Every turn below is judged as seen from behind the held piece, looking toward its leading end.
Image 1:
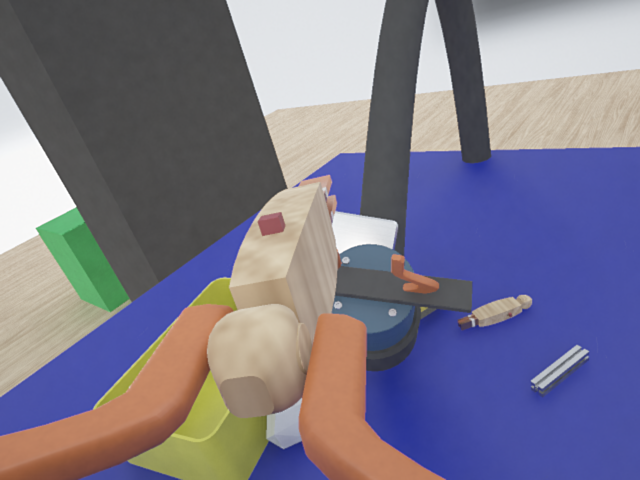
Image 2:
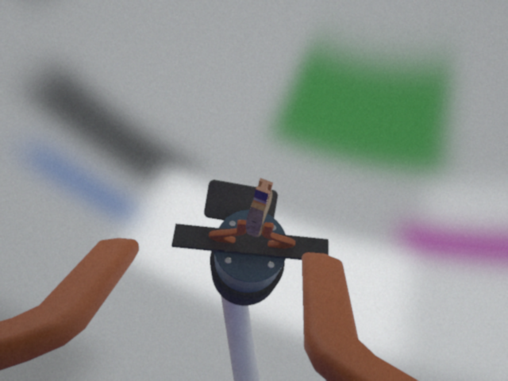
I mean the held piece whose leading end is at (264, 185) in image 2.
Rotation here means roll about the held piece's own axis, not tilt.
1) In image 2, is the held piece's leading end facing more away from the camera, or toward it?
toward

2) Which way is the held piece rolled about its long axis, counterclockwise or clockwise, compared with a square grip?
counterclockwise

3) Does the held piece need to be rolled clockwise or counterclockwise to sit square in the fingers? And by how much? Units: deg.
clockwise, 16 degrees
